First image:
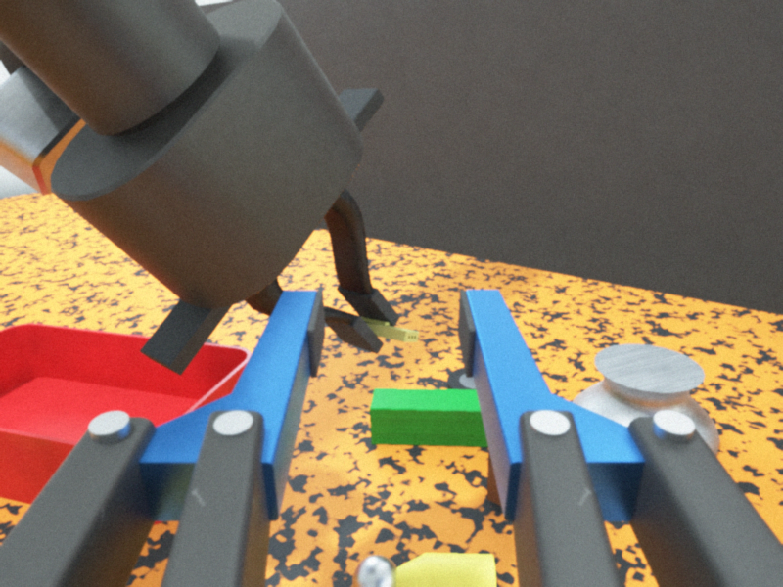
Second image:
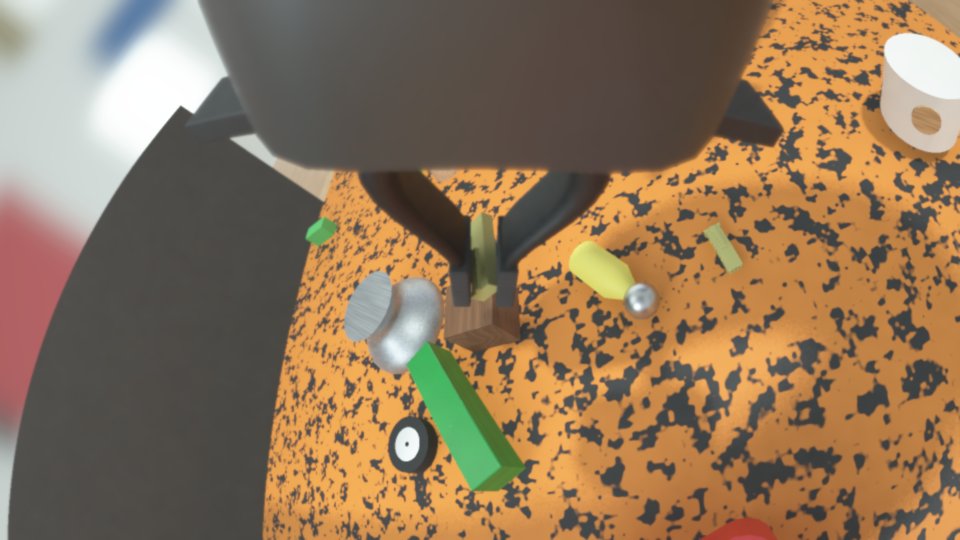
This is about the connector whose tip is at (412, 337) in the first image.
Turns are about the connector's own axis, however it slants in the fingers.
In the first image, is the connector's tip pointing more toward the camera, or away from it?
toward

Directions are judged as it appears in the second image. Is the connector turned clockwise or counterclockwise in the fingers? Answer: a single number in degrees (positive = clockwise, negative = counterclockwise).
31

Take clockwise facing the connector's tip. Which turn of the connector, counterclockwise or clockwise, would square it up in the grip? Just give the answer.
clockwise
